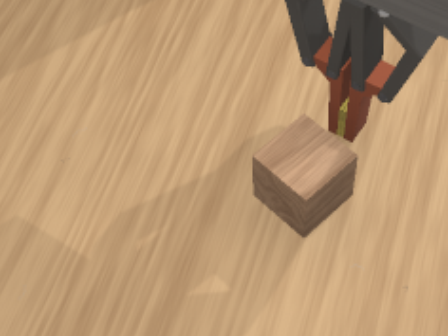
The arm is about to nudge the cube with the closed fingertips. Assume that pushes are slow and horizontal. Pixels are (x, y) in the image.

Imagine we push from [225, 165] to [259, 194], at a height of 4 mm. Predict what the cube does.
It slides, and turns counterclockwise by about 25° (seen from above).
